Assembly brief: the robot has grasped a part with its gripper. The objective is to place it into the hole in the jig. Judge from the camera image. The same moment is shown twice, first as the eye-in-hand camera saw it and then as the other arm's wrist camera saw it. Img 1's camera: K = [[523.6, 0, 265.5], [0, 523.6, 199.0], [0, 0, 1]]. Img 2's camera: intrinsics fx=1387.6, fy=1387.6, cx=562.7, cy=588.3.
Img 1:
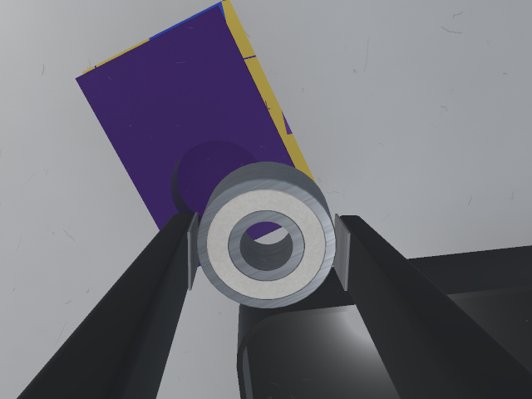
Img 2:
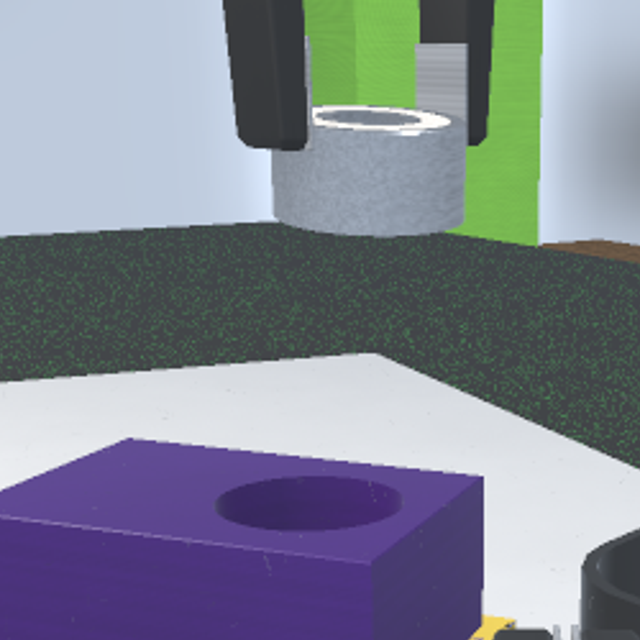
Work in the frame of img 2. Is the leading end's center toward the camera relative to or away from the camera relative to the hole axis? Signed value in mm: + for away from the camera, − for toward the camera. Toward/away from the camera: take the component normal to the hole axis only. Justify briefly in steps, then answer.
Img 2: leading end at (369, 215), hole at (310, 502)
Img 1: leading end at (267, 222), hole at (218, 187)
Let g be the gap along the axis, d the offset away from img 2's camera, and s the offset to the right in img 2
s ≈ 12.6 mm
In img 2 it looks 53.0 mm out along the axis: 0.96 g + 0.29 d - 0.01 s = 53.0
In img 1 it looks 5.7 mm out along the axis: 0.21 g - 0.9 d + 0.38 s = 5.7
Solving: g = 52.0 mm, d = 11.1 mm
Final answer: 11.1

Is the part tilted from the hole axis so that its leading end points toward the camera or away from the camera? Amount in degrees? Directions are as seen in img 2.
Away, 6°

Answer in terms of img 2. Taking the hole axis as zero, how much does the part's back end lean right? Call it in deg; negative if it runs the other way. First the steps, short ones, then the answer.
Leading end at (369, 215)
10 mm back along its center line: (369, 160)
If it were straight, that would be at (368, 160)
The difference has a component of 0.8 px right
At about 5.49 px/mm, that's 0.8 / 5.49 = 0.1 mm
Its back end leans asin(0.1 / 10) = 1° that way, so its leading end points left
Final answer: 1
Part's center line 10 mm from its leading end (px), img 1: (266, 235)
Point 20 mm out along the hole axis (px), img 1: (215, 199)
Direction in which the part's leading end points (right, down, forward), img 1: [0.02, -0.30, 0.95]
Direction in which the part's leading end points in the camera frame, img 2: [-0.06, 0.90, 0.44]
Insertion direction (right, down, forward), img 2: [-0.03, 0.94, 0.35]
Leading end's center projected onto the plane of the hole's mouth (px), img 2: (375, 484)
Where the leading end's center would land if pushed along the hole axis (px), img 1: (262, 185)

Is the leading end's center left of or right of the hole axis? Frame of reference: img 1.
Right

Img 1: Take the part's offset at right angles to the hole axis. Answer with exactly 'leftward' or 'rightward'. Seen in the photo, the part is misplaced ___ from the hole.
rightward
